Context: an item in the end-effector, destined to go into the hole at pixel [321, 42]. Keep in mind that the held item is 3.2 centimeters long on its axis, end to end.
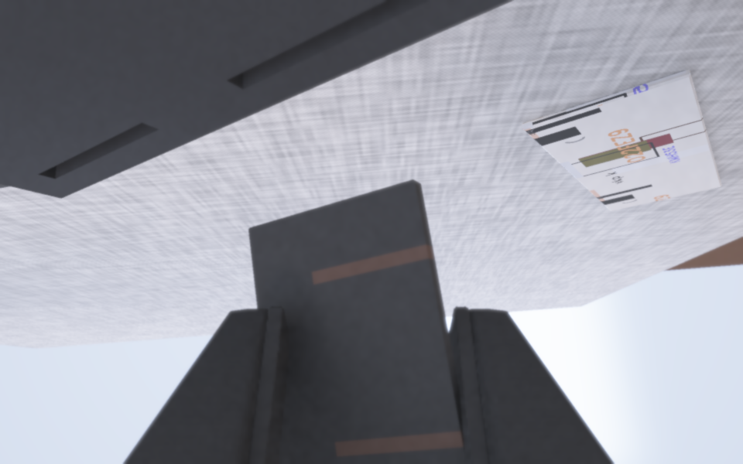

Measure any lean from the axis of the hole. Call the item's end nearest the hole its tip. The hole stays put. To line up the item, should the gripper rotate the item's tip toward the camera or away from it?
Rotate the tip 3.4° away from the camera.
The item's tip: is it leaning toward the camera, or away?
toward
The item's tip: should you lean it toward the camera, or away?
away
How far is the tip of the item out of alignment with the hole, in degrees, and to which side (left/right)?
5.1 degrees, left
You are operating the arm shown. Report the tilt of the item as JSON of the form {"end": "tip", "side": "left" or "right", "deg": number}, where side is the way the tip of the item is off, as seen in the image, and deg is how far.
{"end": "tip", "side": "left", "deg": 5.1}
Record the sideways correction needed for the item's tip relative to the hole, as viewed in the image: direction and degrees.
Right, 5.1°
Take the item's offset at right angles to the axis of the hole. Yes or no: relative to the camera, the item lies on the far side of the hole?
Yes
